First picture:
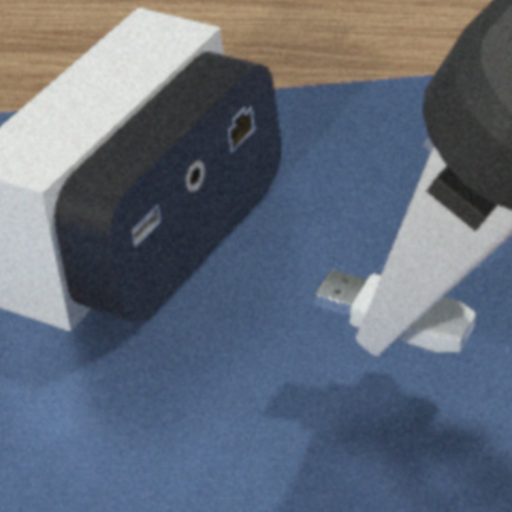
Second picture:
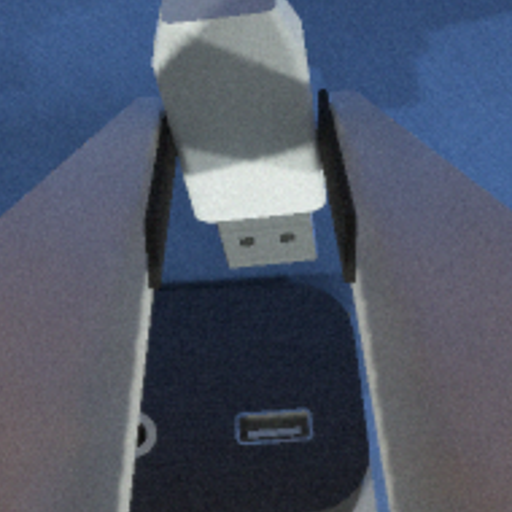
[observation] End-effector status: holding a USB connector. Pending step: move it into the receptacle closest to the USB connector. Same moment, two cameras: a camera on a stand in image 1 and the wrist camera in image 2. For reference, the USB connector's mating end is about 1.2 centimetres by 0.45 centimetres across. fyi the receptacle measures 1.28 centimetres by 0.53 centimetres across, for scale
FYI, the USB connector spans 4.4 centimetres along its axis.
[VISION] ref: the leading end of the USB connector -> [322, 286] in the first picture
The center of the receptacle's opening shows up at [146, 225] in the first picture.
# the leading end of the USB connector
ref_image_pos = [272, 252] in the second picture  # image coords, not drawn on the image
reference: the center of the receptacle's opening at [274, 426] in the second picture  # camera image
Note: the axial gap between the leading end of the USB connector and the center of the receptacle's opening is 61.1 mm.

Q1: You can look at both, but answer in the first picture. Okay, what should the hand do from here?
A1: Tilt the USB connector's rear end 10 degrees toward the viewer, pivoting on its tip. Twist it 2 degrees anticlockwise, as seen from its rear end. Move the USB connector 2.1 mm toward the top of the picture and 2.4 mm toward the viewer. Then push it straight in.
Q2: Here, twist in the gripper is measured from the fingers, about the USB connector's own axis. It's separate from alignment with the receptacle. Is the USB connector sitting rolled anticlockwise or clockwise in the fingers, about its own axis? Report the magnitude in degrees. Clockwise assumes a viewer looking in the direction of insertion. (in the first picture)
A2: 0 degrees
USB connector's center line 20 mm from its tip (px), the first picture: [387, 307]
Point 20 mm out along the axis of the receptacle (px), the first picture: [201, 242]
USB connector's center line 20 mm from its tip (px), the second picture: [251, 154]
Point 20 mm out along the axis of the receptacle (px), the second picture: [274, 386]
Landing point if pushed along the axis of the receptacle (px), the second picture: [271, 411]
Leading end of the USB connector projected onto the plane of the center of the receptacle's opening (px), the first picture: [148, 233]
